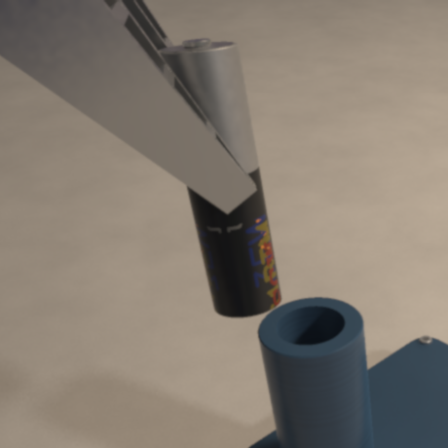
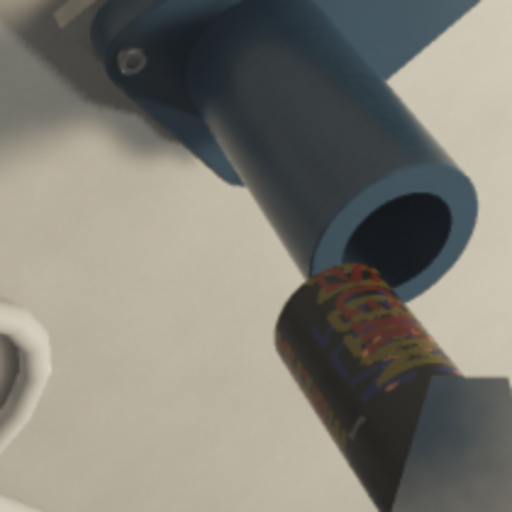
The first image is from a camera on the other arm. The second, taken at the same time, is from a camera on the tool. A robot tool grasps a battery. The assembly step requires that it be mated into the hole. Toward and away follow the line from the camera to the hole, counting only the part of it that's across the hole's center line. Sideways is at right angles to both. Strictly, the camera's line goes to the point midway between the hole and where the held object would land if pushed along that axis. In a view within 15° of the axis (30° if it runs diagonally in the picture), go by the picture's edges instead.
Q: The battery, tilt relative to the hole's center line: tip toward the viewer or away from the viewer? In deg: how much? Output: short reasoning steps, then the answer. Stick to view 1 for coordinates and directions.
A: If it were straight, the battery would be seen about 58° from end-on
It's seen about 66° from end-on
Its back end leans 66 - 58 = 8° away from the viewer, so its tip points toward the viewer
Final answer: Toward, 8°
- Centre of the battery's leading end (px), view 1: [248, 303]
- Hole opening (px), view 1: [310, 324]
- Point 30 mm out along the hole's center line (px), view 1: [297, 229]
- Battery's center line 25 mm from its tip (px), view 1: [230, 215]
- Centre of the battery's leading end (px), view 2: [332, 317]
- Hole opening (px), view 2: [397, 243]
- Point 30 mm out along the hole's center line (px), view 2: [500, 381]
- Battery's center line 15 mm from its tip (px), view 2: [379, 382]
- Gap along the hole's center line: 9.7 mm
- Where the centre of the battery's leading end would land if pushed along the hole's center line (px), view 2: [304, 273]
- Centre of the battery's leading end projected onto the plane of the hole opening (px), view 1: [254, 332]
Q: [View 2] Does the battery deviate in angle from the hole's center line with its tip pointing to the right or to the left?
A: Left
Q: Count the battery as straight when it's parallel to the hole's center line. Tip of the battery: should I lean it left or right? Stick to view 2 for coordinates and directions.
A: Right.
